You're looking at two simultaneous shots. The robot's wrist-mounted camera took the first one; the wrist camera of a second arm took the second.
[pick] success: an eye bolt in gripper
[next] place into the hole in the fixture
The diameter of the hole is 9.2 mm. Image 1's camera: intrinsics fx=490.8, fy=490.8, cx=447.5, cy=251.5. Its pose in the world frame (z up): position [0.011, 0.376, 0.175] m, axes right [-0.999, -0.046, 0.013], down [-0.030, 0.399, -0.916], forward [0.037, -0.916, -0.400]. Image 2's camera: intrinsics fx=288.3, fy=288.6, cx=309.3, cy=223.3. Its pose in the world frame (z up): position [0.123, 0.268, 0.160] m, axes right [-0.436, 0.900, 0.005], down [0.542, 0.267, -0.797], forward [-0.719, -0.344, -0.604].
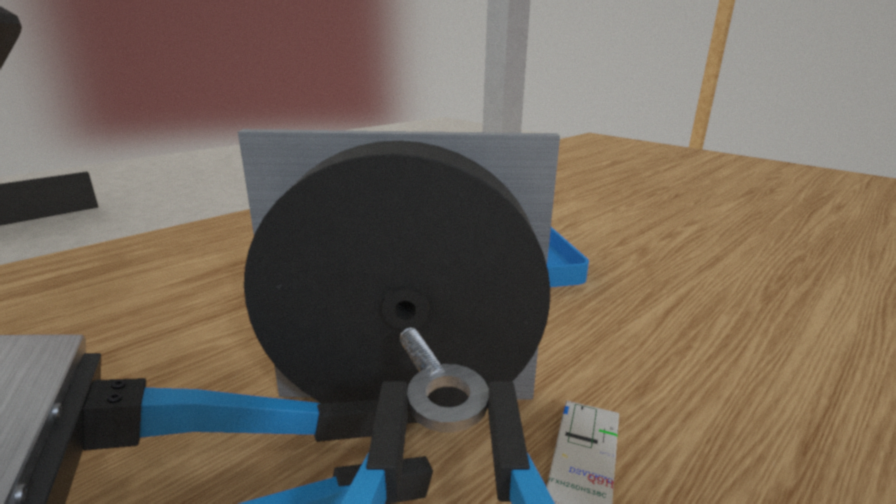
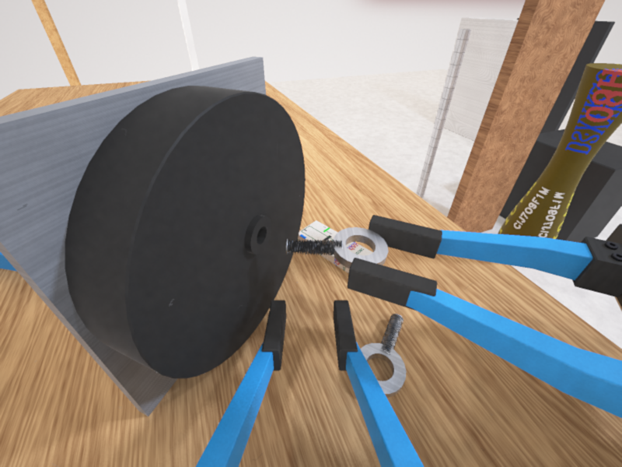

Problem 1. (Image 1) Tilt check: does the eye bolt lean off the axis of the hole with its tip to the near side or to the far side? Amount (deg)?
0.0 deg

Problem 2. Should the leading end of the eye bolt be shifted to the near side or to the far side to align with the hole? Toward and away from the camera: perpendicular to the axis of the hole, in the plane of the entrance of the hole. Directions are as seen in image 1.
near side
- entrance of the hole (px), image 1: [405, 310]
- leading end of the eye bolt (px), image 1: [408, 335]
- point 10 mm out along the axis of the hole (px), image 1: [403, 323]
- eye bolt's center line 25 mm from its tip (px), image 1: [434, 375]
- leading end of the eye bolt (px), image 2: [286, 246]
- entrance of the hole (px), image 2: [261, 235]
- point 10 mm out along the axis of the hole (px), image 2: [280, 240]
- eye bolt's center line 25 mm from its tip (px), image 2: [336, 247]
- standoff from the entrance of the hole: 12.0 mm
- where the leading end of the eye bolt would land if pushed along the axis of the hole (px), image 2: [264, 240]
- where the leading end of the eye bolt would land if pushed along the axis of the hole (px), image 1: [410, 319]

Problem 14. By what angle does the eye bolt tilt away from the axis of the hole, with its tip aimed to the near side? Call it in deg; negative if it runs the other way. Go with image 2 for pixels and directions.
21.0

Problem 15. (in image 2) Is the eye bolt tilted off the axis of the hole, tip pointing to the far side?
no

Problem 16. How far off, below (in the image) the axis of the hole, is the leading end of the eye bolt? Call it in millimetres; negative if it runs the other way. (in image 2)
1.8

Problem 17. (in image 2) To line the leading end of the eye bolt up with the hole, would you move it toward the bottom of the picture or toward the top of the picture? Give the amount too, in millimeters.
1.8 mm up

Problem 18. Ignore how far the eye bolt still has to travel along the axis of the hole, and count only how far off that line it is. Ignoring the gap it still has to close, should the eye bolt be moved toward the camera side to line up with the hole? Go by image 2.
Yes

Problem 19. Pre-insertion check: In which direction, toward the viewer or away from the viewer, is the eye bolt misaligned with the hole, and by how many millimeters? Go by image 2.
Away from the viewer, 4.8 mm
